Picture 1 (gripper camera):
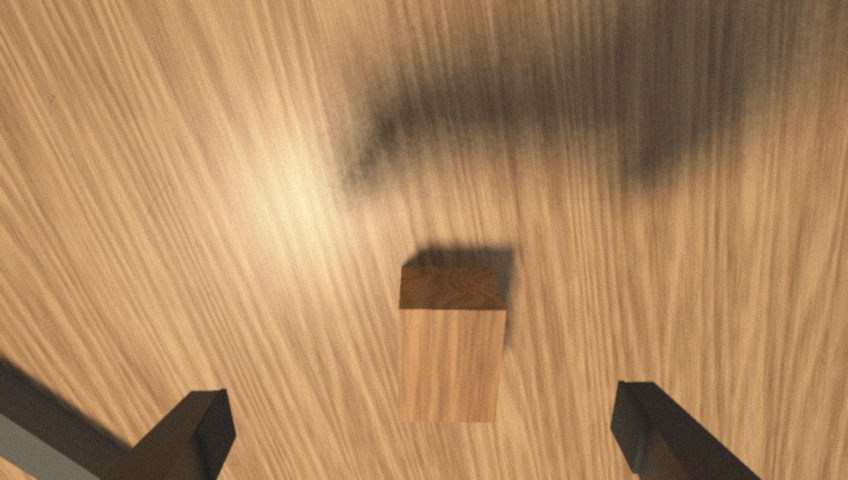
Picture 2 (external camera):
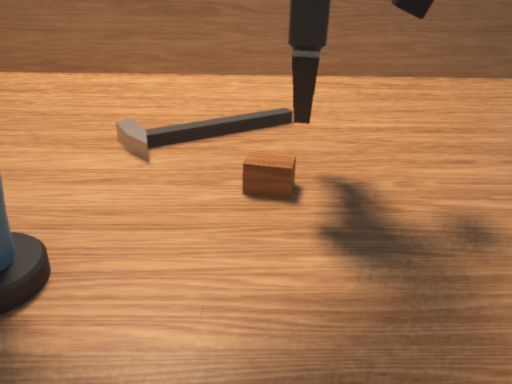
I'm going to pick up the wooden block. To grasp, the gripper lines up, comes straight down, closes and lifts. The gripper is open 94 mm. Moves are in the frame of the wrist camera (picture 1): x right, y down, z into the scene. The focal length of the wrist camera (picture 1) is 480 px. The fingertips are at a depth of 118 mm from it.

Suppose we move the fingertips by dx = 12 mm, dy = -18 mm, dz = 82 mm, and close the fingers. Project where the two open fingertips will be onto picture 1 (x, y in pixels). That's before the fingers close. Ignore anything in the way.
(339, 297) and (564, 293)

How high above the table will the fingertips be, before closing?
11 mm

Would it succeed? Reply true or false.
true
